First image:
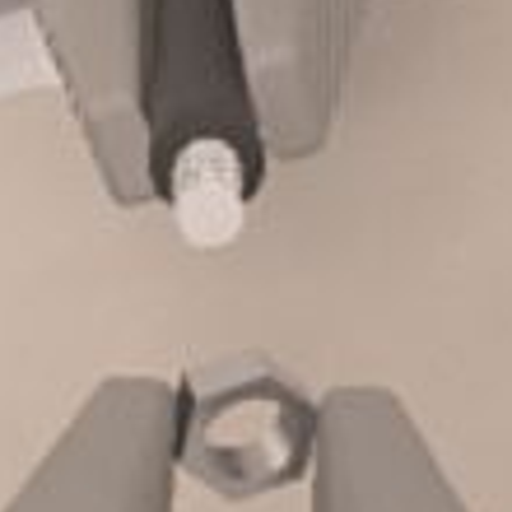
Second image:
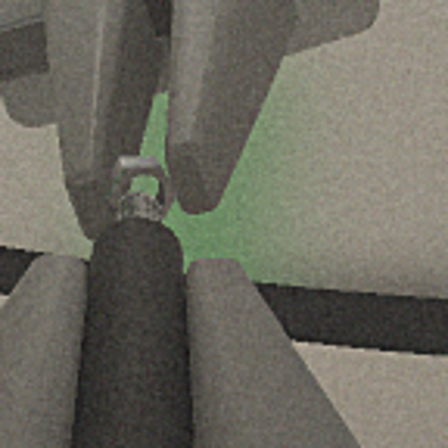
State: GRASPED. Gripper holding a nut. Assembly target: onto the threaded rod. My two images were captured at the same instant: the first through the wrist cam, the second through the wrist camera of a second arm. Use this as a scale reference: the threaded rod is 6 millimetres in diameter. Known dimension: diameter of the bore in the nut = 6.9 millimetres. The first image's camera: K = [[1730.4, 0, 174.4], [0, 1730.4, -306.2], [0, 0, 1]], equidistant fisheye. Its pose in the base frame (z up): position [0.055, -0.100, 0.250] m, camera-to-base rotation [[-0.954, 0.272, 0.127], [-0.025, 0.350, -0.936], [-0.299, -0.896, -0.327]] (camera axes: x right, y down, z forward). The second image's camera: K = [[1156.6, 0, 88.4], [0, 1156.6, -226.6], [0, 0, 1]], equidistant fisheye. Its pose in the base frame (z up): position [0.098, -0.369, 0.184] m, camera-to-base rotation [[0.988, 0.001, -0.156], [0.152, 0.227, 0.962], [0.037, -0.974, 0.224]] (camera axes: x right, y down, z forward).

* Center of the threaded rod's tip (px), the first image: (210, 218)
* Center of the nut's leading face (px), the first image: (235, 408)
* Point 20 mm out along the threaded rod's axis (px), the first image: (215, 313)
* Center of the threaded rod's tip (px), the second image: (138, 210)
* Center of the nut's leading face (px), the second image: (142, 196)
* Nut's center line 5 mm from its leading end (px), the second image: (136, 186)
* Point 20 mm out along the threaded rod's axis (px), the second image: (139, 155)
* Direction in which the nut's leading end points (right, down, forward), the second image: [0.13, -0.03, -0.99]
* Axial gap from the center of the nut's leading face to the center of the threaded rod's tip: 21.8 mm
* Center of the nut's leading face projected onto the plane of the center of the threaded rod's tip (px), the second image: (142, 261)
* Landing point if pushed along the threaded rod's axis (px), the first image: (227, 294)
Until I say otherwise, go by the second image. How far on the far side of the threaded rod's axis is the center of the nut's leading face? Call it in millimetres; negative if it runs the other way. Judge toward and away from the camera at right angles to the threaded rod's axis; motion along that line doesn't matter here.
+7.4
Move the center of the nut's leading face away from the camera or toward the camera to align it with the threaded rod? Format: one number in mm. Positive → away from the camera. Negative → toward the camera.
-7.4
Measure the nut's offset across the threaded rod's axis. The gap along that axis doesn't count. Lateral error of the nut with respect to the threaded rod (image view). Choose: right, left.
Right
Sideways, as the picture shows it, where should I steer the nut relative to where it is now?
Further left
